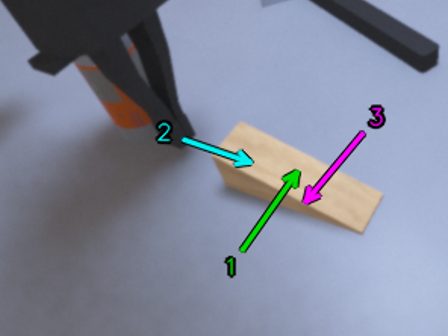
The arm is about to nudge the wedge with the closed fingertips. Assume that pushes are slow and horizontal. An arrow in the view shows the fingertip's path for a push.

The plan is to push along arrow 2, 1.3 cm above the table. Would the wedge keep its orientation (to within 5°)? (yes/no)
yes
